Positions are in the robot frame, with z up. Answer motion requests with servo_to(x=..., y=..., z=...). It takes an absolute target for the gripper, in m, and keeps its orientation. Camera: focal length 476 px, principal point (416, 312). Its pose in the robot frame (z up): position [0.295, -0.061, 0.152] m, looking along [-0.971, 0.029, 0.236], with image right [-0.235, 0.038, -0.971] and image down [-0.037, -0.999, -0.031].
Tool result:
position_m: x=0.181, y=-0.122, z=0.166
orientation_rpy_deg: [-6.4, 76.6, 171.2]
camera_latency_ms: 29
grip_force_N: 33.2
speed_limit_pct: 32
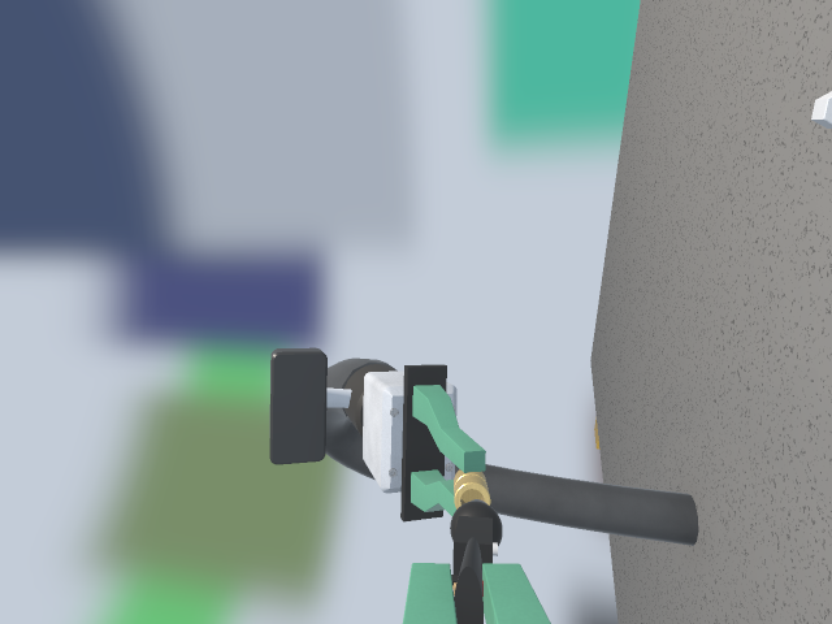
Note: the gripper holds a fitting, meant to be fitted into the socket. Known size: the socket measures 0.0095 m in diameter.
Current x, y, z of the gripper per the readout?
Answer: x=0.181, y=-0.122, z=0.166

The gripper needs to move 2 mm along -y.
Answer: servo_to(x=0.181, y=-0.124, z=0.166)

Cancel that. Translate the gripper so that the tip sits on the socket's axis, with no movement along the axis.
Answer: servo_to(x=0.181, y=-0.128, z=0.166)
